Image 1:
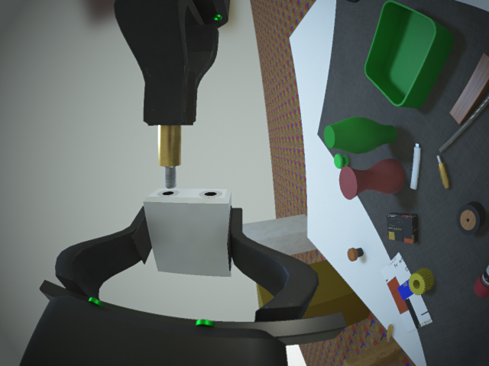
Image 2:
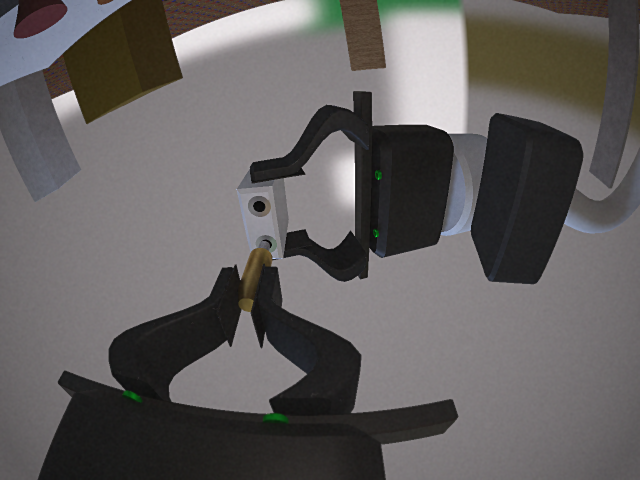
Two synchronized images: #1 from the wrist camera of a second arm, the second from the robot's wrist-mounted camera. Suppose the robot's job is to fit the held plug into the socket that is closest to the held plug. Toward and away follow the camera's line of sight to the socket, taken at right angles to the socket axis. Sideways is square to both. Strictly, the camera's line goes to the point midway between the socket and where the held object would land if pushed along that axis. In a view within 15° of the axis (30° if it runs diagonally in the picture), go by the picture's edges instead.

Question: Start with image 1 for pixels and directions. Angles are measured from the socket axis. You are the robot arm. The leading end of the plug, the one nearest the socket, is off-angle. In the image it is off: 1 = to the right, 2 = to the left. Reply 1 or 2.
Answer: 2

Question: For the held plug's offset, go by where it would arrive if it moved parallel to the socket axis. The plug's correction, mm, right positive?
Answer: -1.5 mm
